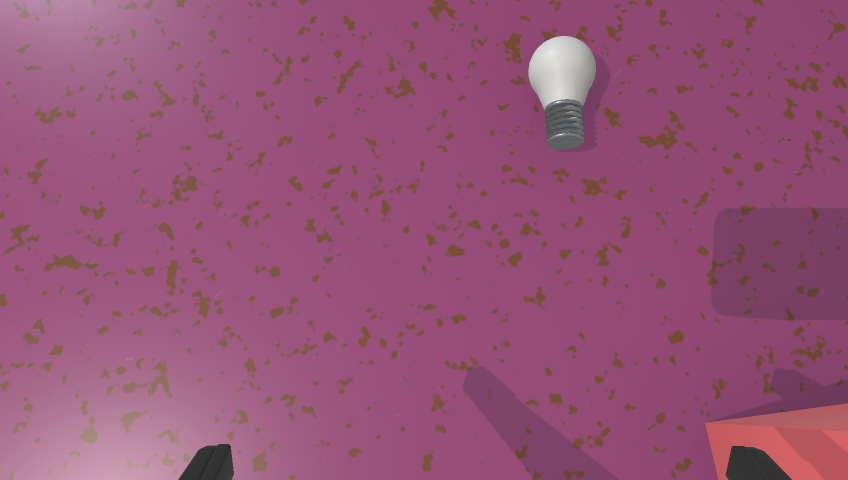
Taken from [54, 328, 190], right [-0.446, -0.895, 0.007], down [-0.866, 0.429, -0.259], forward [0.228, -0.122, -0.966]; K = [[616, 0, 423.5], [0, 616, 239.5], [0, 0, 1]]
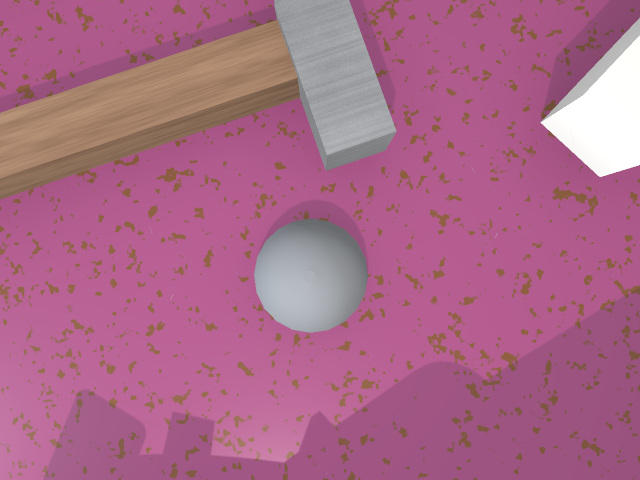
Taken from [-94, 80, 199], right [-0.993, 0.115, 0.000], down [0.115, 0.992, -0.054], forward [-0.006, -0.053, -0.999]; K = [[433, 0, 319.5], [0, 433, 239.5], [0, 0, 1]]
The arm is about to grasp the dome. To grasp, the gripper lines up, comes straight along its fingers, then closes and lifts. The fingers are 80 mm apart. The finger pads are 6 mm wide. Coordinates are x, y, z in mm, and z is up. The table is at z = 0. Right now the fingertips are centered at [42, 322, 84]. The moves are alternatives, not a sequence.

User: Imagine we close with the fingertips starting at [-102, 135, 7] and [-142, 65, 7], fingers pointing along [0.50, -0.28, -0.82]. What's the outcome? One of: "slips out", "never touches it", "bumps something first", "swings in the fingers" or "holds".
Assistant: never touches it

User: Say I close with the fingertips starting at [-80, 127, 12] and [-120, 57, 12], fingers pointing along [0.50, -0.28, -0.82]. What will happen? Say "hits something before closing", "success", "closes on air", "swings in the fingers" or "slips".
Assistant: slips
